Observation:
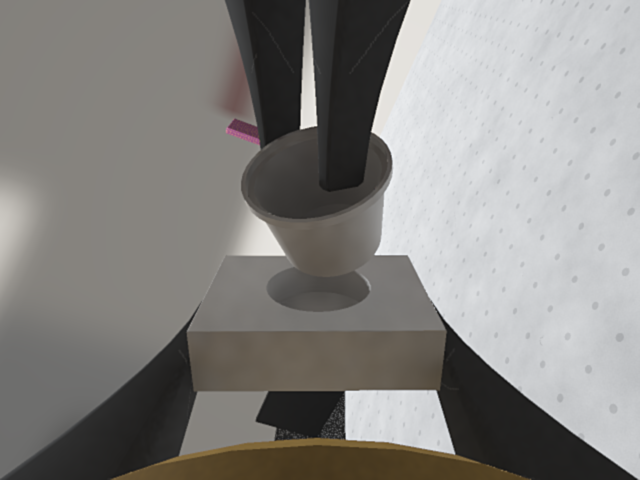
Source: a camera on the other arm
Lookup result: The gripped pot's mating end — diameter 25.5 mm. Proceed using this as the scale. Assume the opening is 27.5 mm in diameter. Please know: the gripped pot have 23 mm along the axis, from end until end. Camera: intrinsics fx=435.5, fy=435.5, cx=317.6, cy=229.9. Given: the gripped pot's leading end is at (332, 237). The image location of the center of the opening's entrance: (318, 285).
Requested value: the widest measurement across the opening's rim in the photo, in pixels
104 px

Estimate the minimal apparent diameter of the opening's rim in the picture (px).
48 px

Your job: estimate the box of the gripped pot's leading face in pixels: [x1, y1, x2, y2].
[284, 204, 381, 276]

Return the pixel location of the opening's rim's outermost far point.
(319, 264)

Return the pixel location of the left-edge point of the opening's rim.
(266, 285)

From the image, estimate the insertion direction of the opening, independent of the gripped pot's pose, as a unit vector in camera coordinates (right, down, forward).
[0.00, 0.94, 0.34]

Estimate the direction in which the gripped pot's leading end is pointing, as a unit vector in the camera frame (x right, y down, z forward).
[0.19, 0.69, 0.70]

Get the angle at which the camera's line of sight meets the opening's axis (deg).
63°

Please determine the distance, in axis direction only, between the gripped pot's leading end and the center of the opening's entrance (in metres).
0.0129 m

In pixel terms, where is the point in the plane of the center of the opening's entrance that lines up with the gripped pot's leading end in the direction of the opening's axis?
(331, 282)

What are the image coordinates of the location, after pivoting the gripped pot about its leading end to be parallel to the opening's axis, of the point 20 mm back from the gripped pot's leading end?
(332, 160)

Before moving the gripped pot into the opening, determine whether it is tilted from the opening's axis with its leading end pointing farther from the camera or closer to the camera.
Farther

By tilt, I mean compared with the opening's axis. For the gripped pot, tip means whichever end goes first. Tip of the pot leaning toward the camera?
No

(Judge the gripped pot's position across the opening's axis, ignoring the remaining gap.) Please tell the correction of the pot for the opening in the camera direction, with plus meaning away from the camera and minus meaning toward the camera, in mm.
-1.7 mm

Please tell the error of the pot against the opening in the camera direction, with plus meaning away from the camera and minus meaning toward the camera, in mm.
+1.7 mm

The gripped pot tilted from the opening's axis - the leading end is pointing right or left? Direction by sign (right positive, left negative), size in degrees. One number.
+10

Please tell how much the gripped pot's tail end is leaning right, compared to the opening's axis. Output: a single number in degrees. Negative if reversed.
-10

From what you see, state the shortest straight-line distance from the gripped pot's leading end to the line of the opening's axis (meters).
0.0039 m
